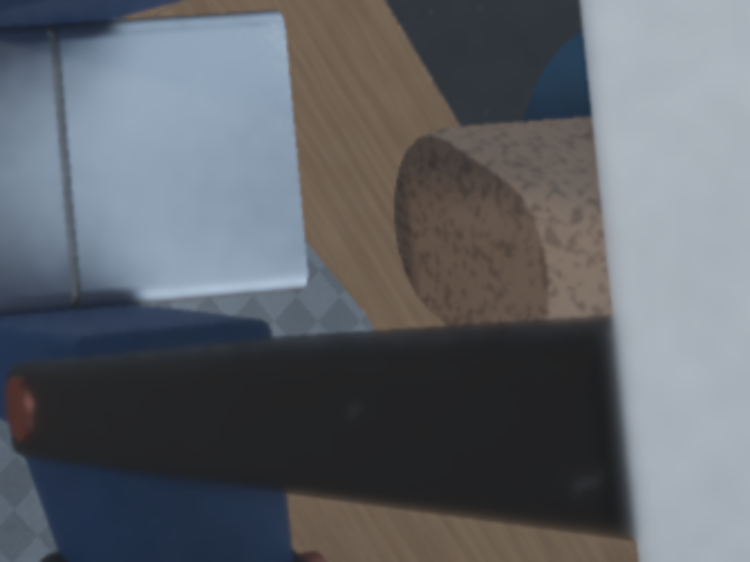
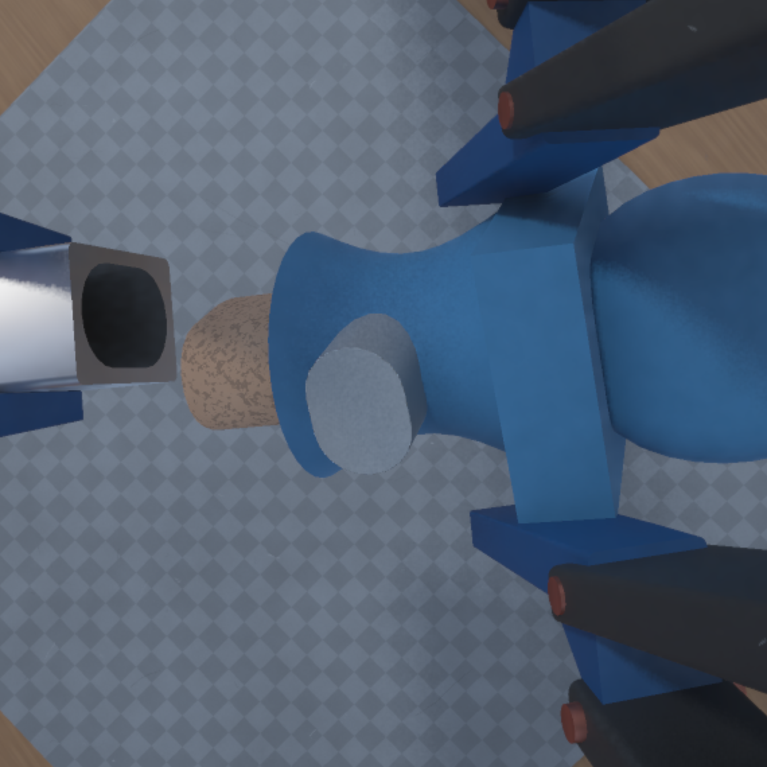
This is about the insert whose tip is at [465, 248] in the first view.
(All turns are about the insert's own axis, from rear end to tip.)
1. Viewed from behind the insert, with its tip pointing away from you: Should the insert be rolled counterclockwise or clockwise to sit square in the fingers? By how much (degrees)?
20 degrees clockwise
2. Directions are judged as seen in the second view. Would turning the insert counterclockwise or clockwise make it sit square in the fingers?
clockwise
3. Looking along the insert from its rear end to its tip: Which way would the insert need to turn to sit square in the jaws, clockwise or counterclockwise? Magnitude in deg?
20 degrees clockwise
